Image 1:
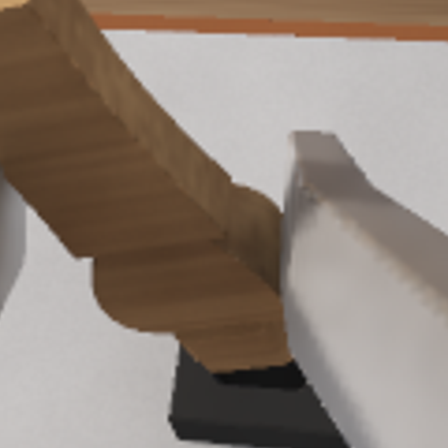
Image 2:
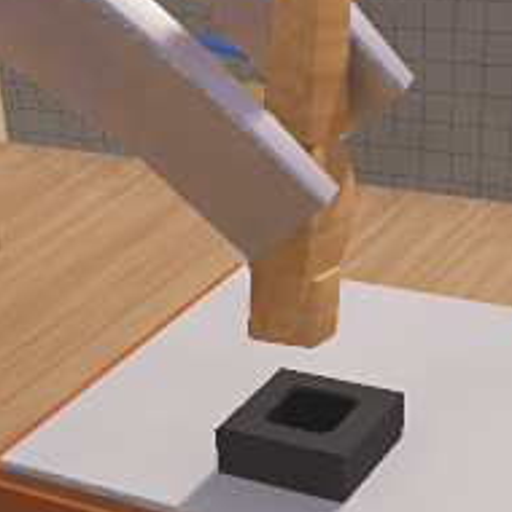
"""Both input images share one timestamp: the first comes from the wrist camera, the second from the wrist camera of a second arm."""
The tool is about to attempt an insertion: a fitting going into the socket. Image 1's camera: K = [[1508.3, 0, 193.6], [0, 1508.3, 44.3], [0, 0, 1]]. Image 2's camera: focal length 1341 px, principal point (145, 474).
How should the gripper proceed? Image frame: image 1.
Swing the fitting's rear end 12° to the right and 5° toward the viewer, pivoting on its bottom. Roll it 6° clockwise, as seen from its rear end. Move the fitting 0.10 cm to the right and 0.24 cm away from the viewer. Then guide it straight in.
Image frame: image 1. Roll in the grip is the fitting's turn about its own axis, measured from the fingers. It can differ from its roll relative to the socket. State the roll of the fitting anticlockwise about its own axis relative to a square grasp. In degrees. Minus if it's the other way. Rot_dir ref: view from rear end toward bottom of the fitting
1
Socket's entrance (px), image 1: (265, 341)
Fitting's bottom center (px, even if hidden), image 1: (251, 324)
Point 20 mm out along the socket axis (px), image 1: (245, 276)
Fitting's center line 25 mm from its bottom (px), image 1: (168, 235)
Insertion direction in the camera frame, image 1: [0.15, 0.53, 0.83]
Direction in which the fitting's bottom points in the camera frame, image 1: [0.37, 0.51, 0.77]
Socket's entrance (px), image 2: (310, 409)
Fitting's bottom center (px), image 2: (292, 336)
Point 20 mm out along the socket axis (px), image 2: (306, 291)
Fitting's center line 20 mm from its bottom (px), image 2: (300, 204)
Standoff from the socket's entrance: 1.22 cm
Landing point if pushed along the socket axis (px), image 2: (295, 405)
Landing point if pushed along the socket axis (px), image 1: (263, 361)
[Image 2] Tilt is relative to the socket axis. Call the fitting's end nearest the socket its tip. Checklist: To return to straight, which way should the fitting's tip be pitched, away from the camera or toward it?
The tip should be pitched 12° away from the camera.
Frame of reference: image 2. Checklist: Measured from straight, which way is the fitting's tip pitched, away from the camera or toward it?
The tip is pitched 12° toward the camera.
